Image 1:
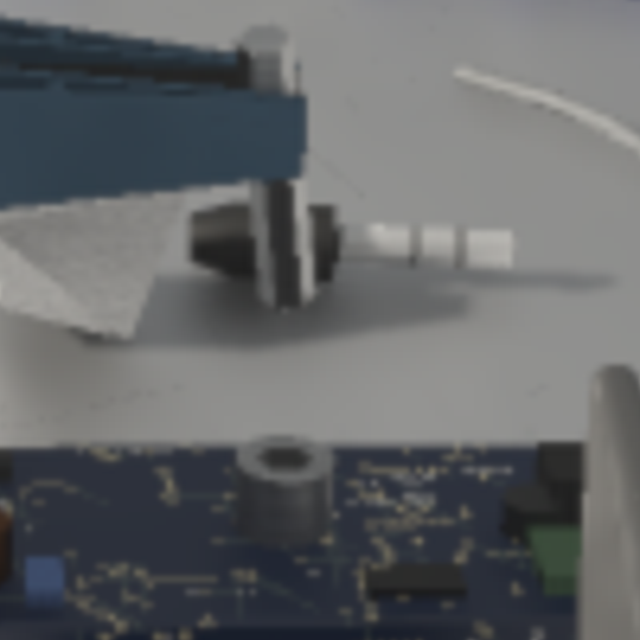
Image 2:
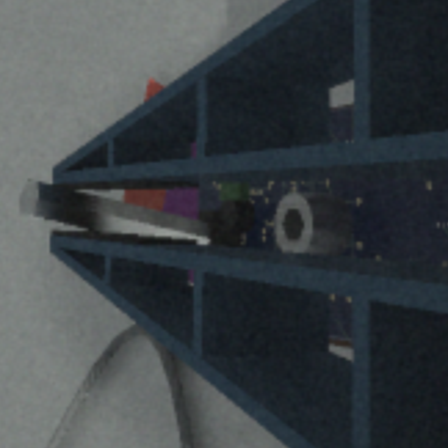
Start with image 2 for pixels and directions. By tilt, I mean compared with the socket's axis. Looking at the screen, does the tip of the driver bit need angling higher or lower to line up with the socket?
Higher

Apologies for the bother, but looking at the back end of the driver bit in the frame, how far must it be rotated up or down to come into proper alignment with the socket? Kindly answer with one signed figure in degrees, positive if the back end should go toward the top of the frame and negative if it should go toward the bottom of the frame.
-10°

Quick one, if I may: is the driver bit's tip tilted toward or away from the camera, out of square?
Away

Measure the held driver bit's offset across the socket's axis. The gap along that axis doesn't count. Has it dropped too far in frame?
Yes

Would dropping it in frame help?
No

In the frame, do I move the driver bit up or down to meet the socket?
up
